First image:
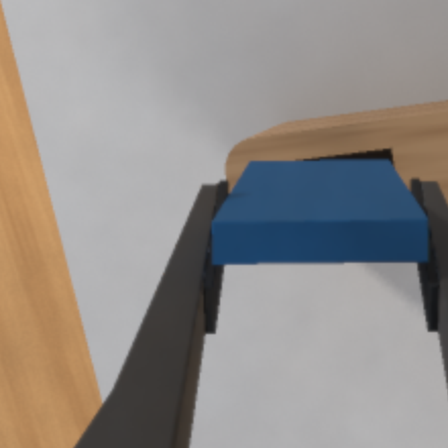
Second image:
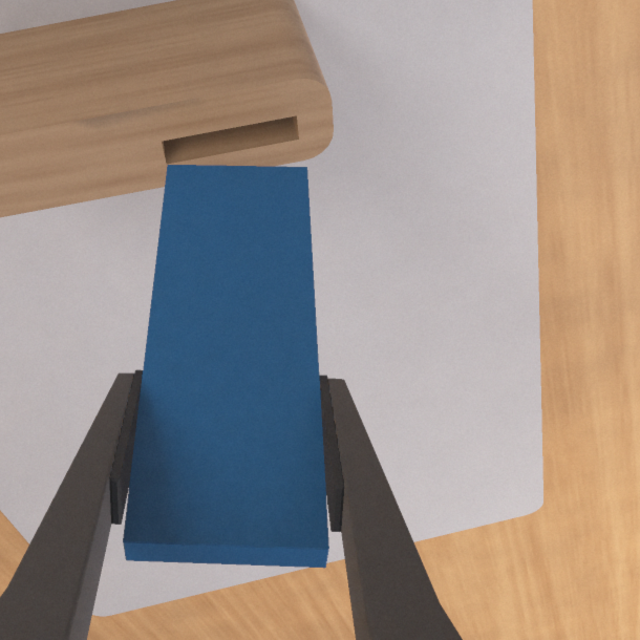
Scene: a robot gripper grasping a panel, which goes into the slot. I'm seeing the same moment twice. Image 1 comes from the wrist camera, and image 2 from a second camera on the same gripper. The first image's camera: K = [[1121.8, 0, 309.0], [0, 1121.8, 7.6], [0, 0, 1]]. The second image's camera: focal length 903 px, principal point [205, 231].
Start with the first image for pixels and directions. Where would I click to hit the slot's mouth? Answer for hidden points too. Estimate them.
[326, 171]
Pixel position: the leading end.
[319, 174]
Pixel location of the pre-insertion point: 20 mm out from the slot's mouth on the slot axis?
[313, 182]
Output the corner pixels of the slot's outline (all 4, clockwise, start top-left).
[258, 165], [391, 147], [396, 177], [262, 194]
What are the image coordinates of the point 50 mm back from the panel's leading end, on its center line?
[319, 203]
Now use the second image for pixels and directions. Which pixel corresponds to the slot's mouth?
[230, 140]
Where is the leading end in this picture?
[237, 175]
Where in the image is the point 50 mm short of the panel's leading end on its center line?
[231, 345]
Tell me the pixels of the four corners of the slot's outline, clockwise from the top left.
[161, 141], [296, 115], [299, 139], [166, 164]
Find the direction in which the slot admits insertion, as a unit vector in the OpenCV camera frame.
[-0.11, -0.67, 0.73]
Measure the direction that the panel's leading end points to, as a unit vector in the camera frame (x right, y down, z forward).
[0.04, -0.69, 0.72]
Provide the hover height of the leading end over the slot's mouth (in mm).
12.4 mm
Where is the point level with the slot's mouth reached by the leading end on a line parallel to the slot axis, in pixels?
[229, 143]
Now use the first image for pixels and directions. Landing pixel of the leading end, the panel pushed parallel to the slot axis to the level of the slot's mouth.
[327, 167]
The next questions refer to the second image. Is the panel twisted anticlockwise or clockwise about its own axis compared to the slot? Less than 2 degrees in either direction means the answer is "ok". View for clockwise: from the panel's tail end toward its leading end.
Clockwise
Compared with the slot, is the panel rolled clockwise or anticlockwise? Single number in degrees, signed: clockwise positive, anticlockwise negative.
7
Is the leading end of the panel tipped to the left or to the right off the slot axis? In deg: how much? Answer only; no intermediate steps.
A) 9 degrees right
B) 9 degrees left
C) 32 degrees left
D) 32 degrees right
A
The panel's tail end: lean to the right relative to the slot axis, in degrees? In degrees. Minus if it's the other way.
-9
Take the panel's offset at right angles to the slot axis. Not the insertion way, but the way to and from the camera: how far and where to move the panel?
0.9 mm closer to the camera
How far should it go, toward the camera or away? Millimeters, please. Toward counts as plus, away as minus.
+0.9 mm
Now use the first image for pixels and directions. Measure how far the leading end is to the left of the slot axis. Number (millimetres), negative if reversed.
-0.2
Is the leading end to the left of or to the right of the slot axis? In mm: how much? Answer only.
Right, 0.2 mm
